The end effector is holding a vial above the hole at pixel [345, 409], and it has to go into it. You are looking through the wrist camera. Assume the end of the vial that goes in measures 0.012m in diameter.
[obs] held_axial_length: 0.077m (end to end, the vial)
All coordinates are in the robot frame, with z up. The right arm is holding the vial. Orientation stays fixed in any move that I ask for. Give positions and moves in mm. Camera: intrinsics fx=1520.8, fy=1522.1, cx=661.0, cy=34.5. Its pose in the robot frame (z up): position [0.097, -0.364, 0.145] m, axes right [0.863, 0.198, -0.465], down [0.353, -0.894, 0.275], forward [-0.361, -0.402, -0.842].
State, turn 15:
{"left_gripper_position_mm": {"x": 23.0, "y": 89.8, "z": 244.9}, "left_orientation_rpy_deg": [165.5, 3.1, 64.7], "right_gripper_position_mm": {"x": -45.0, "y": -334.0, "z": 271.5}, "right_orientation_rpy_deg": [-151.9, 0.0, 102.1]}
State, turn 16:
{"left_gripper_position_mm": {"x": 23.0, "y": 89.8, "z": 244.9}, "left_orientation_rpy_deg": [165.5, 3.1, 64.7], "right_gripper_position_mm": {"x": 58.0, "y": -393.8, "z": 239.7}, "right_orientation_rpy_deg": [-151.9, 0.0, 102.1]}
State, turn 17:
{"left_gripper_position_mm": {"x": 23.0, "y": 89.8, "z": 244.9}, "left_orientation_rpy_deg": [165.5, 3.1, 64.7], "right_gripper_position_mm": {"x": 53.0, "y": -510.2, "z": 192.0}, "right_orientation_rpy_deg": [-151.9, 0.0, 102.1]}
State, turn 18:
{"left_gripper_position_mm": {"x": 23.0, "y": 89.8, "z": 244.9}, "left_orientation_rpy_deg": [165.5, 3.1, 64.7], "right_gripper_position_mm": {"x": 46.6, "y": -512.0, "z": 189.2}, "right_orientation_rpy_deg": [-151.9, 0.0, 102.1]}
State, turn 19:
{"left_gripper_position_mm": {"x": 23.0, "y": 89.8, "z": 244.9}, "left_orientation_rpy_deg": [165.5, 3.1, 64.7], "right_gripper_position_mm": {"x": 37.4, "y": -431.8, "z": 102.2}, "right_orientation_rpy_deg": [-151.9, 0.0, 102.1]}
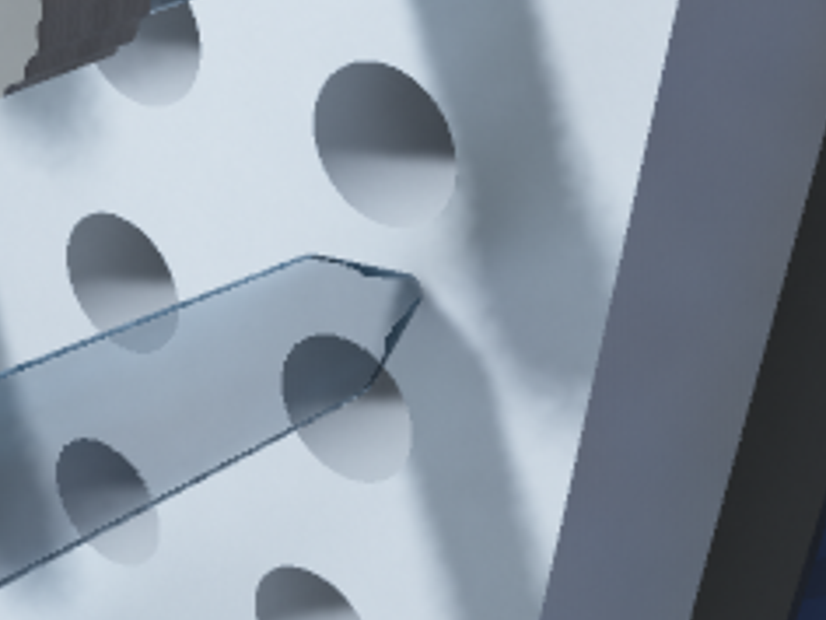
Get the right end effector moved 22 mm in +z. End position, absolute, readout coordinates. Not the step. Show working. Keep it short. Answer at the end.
Now at {"x": 37.4, "y": -431.8, "z": 102.2}
Move by {"x": 0.0, "y": 0.0, "z": 22.0}
x: 37.4 + 0.0 = 37.4
y: -431.8 + 0.0 = -431.8
z: 102.2 + 22.0 = 124.2
Final answer: {"x": 37.4, "y": -431.8, "z": 124.2}
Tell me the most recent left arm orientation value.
[165.5, 3.1, 64.7]
